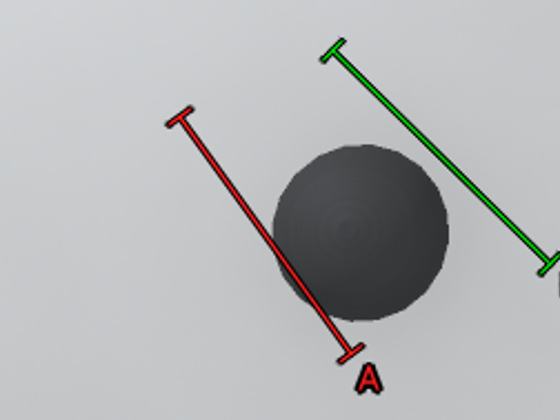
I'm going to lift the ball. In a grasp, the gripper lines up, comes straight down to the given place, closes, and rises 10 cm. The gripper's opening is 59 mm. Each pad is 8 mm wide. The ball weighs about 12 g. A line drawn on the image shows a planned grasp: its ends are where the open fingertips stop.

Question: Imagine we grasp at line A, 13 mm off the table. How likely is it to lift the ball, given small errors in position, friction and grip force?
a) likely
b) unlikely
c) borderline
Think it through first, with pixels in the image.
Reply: Open fingertips: (179, 116) and (351, 353)
Way in: clear.
The fingers overlap it by 16 mm from their tips.
They only catch its edge, so the first finger pushes it aside.
Answer: b
